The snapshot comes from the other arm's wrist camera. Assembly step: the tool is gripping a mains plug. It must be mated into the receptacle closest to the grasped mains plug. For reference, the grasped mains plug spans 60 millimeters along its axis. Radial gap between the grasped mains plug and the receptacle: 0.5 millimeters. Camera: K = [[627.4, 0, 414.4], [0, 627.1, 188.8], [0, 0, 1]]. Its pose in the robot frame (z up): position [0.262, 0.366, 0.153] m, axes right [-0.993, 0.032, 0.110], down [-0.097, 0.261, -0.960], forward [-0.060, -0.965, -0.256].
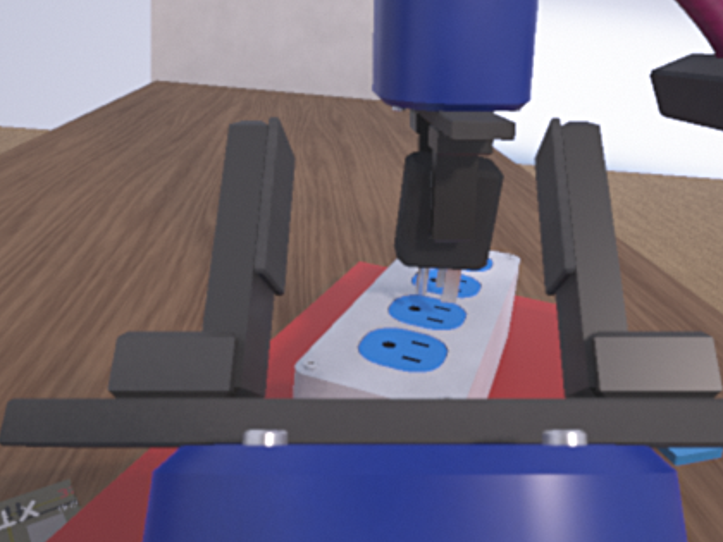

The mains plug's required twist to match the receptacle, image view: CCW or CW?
CW

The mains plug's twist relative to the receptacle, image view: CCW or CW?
CCW

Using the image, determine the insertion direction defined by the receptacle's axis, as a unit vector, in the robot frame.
[0.00, 0.00, -1.00]

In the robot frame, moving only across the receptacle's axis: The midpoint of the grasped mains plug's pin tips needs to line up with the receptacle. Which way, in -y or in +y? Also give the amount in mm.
7.3 mm -y

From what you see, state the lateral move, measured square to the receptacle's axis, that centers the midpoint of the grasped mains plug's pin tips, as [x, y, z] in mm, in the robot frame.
[0.9, -7.3, 0.0]

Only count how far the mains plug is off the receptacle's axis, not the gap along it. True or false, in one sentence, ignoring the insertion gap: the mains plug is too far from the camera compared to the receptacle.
False, it is not too far from the camera.

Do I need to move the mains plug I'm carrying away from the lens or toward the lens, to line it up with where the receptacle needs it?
I need to move it away from the lens.

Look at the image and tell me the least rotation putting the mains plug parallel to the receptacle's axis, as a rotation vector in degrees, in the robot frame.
[5, 1, 0]

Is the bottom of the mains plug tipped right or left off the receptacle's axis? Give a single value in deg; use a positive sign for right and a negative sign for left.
-1.5

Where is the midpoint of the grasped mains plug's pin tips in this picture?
(433, 294)

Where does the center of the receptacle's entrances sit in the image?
(427, 311)

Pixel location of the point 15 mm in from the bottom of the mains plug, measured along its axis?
(438, 262)

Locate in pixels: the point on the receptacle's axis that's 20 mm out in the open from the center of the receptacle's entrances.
(432, 269)

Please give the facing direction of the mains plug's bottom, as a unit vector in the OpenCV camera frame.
[-0.13, 0.93, 0.34]

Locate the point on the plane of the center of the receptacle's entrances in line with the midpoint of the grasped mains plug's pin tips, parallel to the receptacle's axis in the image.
(430, 319)

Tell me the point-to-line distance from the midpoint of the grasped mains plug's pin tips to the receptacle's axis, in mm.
7.4
